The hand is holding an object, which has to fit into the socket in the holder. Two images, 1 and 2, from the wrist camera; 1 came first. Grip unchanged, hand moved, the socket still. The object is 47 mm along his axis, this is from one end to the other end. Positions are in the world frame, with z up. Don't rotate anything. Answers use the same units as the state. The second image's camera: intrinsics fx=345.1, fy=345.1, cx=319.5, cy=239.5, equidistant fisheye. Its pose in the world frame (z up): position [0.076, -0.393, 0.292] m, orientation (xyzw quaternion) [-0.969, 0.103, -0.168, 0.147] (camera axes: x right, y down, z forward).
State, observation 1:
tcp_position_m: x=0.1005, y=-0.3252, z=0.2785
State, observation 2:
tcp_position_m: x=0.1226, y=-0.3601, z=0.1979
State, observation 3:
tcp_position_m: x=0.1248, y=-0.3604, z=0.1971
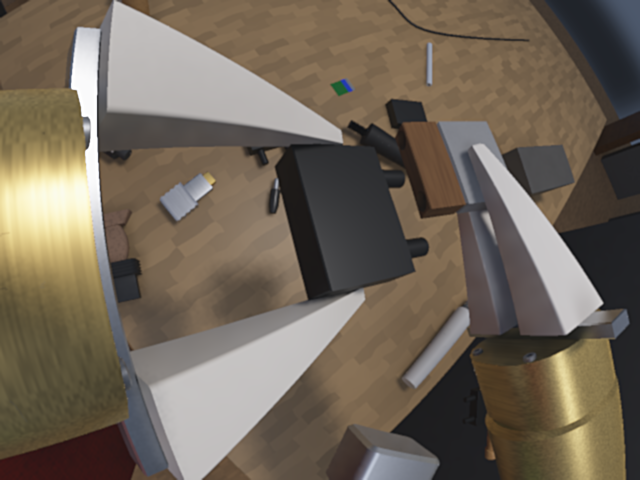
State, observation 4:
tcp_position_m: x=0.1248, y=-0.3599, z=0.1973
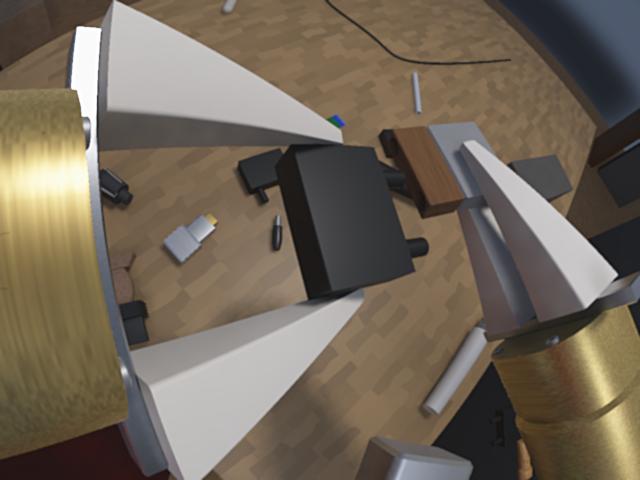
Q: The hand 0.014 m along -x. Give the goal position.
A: x=0.1108, y=-0.3599, z=0.1973
